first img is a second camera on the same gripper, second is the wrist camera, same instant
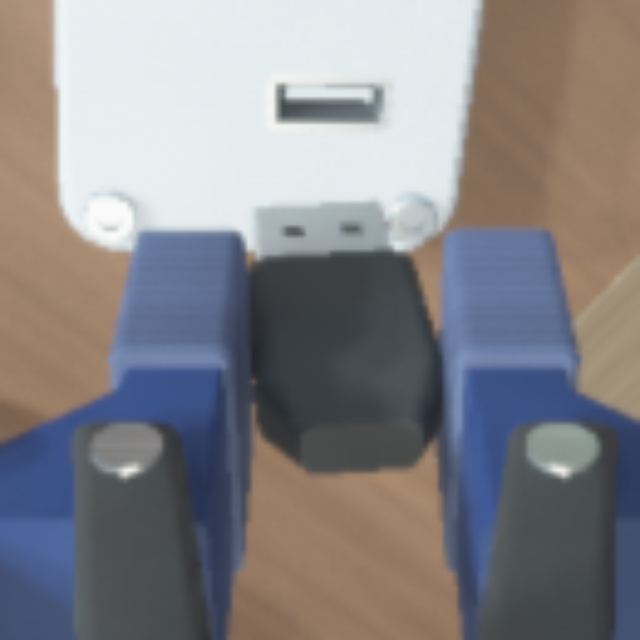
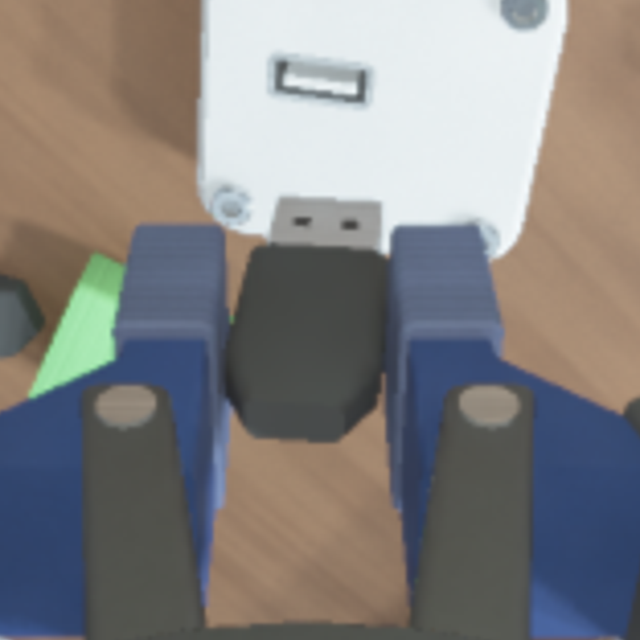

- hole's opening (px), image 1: (329, 103)
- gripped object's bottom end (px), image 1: (316, 223)
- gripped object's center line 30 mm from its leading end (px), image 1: (352, 402)
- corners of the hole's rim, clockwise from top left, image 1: (276, 82), (385, 85), (381, 124), (274, 122)
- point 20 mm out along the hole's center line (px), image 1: (354, 182)
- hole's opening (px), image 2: (320, 81)
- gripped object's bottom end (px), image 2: (330, 213)
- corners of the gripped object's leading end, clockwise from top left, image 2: (277, 193), (384, 199), (383, 233), (278, 227)
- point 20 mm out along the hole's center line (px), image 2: (299, 154)
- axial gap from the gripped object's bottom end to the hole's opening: 31 mm
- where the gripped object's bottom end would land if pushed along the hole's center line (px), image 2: (358, 93)
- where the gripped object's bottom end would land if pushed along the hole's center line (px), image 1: (284, 94)
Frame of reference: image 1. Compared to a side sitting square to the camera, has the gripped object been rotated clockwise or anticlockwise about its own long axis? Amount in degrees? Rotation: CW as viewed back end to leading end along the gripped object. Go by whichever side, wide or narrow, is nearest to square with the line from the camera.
clockwise, 9°
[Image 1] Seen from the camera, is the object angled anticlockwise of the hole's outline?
Yes
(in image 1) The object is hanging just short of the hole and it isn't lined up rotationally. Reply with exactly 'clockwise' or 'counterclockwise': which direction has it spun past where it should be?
counterclockwise
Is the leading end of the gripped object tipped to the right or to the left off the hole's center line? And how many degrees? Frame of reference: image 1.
right, 1°
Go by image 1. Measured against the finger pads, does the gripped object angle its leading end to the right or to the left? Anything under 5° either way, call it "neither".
left
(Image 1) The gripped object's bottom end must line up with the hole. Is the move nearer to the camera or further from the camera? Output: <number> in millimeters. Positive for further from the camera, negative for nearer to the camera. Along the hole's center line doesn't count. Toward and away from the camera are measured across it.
3
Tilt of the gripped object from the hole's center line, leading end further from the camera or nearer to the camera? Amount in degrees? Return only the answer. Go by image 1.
0°
